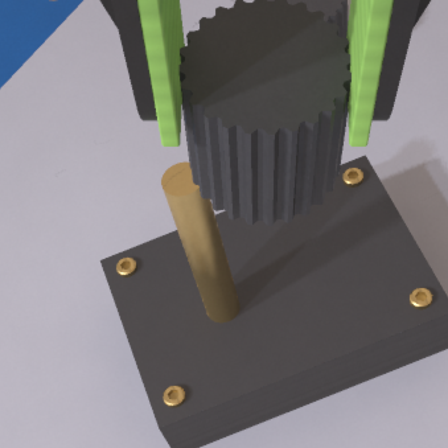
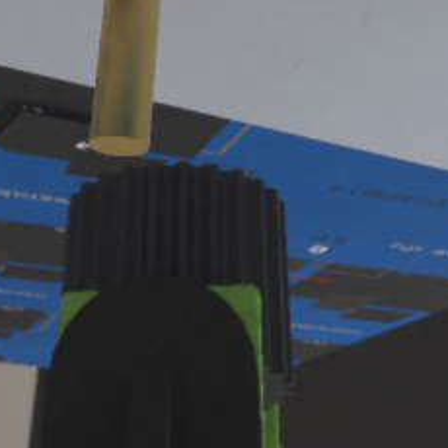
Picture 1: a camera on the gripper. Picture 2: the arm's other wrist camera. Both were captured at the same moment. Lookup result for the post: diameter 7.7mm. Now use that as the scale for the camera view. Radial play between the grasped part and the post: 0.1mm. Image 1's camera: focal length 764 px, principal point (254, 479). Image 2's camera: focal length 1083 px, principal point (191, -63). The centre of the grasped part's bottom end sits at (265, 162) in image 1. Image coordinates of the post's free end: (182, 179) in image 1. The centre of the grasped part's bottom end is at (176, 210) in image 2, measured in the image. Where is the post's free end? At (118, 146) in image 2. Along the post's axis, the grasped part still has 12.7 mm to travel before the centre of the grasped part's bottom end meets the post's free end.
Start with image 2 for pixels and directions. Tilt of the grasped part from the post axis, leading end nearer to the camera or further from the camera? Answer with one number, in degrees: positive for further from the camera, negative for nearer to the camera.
8
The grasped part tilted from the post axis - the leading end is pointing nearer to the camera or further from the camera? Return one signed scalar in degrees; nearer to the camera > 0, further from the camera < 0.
-8
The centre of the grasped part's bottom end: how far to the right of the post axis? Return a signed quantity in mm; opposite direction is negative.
7
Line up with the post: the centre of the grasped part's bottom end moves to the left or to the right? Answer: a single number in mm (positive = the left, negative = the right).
7
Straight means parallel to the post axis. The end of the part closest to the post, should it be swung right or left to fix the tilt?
It should be swung right.
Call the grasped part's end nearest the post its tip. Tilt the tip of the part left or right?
Right
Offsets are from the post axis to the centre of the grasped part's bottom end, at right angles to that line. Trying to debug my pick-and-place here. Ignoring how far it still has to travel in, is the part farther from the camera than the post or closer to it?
Closer
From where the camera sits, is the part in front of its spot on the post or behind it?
in front
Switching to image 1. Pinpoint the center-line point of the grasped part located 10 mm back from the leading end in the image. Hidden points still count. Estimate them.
(265, 112)
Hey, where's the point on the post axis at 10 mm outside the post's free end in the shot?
(168, 134)
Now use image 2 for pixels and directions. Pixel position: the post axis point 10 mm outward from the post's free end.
(111, 225)
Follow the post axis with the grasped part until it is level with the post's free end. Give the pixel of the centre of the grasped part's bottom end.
(183, 98)
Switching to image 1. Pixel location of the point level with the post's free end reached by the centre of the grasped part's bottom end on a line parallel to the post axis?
(274, 218)
